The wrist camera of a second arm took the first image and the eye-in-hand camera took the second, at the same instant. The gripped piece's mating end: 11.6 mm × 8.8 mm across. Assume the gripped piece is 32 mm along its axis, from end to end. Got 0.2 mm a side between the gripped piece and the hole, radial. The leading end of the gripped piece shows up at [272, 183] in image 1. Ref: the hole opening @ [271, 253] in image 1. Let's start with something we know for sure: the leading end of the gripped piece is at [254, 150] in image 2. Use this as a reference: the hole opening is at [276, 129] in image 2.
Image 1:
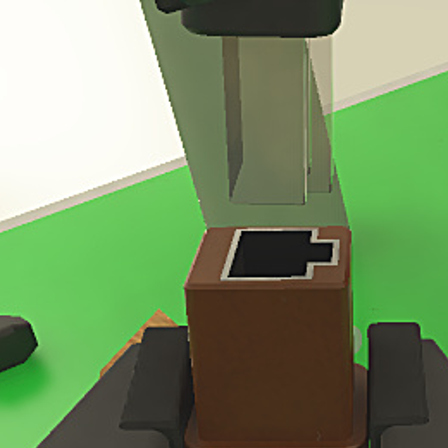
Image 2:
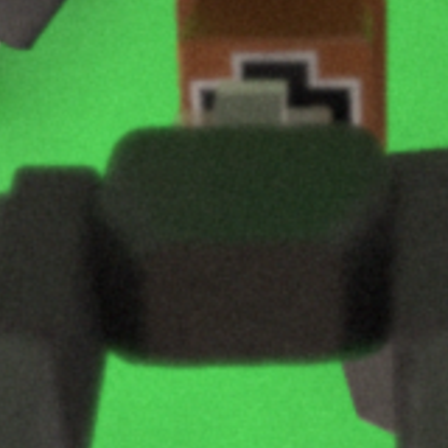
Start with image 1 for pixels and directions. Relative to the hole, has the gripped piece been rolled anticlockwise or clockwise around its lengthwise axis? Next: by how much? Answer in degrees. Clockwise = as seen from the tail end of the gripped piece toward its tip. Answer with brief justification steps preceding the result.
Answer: Across its tip, its midline runs from [225, 182] to [320, 184]
Matched to the hole, that would run from [225, 182] to [320, 184]
So it's rolled about 0°
Answer: 0°

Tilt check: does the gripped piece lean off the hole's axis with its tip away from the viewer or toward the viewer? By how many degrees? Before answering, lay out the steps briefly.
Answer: If it were straight, the gripped piece would be seen about 72° from end-on
It's seen about 71° from end-on
Its tail end leans 72 - 71 = 1° toward the viewer, so its tip points away from the viewer
Answer: 1° away

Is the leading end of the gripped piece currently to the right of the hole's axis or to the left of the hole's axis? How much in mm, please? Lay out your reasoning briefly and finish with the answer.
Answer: Tip at [272, 183], hole at [271, 253]
Gap along the axis ≈ 6.2 mm
Pushed straight in, it lands at [276, 247]
Its miss has a component of 4.6 px to the right
Scale that way ≈ 10.6 px/mm
Offset = 4.6 / 10.6 = 0.4 mm
Answer: 0.4 mm right

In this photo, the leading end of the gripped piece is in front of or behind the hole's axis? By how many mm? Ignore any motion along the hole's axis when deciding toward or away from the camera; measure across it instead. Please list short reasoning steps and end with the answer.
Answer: Image 1: tip at [272, 183], hole at [271, 253]
Image 2: tip at [254, 150], hole at [276, 129]
Let g be the gap along the axis, d the offset away from image 1's camera, and s the offset to the right in image 1
s ≈ 0.4 mm
In image 1 it looks 6.3 mm out along the axis: 0.93 g + 0.36 d = 6.3
In image 2 it looks -1.5 mm across the axis (right is positive): -0.97 d - 0.23 s = -1.5
Solving: g = 6.2 mm, d = 1.5 mm
Answer: 1.5 mm behind
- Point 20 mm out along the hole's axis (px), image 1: [259, 31]
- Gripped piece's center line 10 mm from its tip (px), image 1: [269, 73]
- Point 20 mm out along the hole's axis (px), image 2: [266, 216]
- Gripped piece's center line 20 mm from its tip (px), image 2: [248, 236]
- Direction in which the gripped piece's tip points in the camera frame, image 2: [-0.06, -0.36, 0.93]
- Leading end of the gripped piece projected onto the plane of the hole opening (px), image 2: [257, 126]
